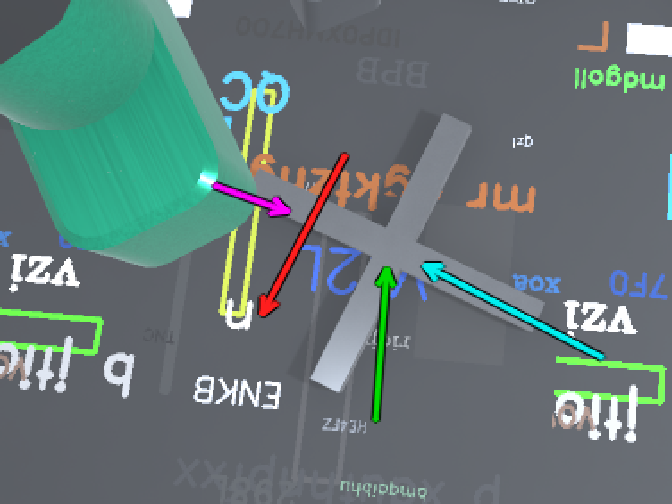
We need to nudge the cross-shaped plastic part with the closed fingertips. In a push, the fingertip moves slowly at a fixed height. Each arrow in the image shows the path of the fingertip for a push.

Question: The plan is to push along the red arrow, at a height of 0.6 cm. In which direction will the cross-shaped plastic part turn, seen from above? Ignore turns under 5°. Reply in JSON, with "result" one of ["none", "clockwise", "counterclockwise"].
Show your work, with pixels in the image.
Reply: The push goes from (344, 155) to (262, 313).
In the image, it goes mostly down.
The center of mass is at (394, 249).
The push's line passes left of the center of mass.
Pushing down, left of the center of mass, turns it counterclockwise.
Answer: {"result": "counterclockwise"}
